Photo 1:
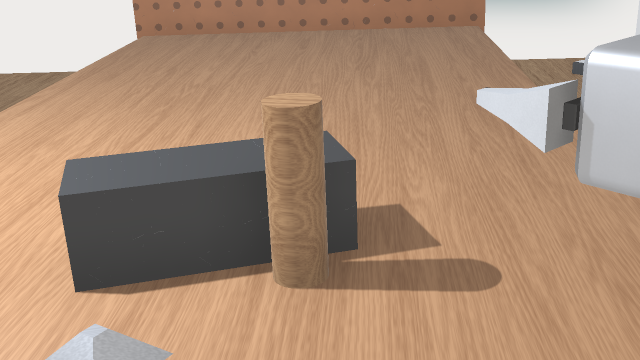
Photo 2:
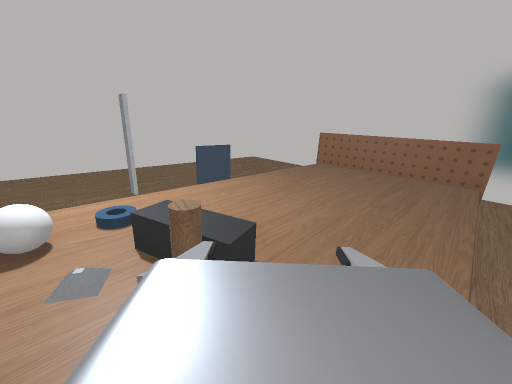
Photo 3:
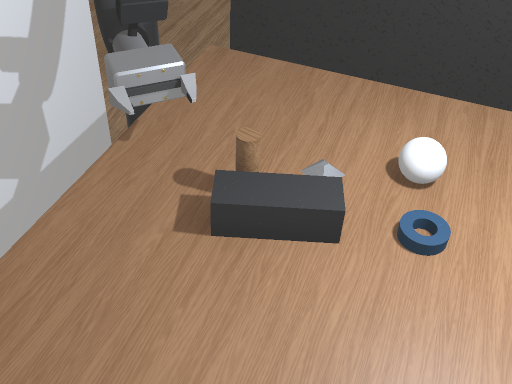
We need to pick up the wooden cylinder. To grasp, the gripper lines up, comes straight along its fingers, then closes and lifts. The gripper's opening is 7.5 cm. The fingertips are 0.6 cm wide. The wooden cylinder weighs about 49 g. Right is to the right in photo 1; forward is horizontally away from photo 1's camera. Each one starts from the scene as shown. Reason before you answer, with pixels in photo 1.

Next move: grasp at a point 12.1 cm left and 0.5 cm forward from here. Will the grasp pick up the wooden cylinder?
Open fingertips: (231, 101) and (345, 75)
Their height above the table: 11.0 cm
Way in: clear.
Between the pads: nothing. They close 0.5 cm to the side of it.
Answer: No.

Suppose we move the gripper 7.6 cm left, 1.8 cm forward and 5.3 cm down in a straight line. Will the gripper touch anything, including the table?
Path of the gripper's tip: (531, 79) to (378, 173)
Height above the table: 11.0 cm to 5.7 cm
Nothing is in the way.
Answer: No

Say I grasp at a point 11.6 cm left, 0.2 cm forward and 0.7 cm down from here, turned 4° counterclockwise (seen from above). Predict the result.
Open fingertips: (246, 116) and (351, 87)
Their height above the table: 10.3 cm
Way in: clear.
The fingers overlap it by 0.7 cm from their tips.
They meet a corner or a slope.
That's too steep for friction to hold.
Answer: It slips out as the fingers close.

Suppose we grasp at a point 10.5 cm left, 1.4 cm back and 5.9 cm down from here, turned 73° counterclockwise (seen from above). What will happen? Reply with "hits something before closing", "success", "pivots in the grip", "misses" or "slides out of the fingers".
Open fingertips: (299, 185) and (362, 233)
Their height above the table: 5.1 cm
Way in: a finger hits the plastic block at (354, 174).
Answer: hits something before closing
